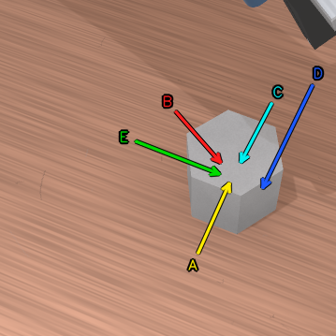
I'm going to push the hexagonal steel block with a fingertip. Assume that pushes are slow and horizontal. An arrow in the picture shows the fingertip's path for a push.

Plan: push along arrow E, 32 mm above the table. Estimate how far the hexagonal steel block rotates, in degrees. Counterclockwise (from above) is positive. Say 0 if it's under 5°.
29
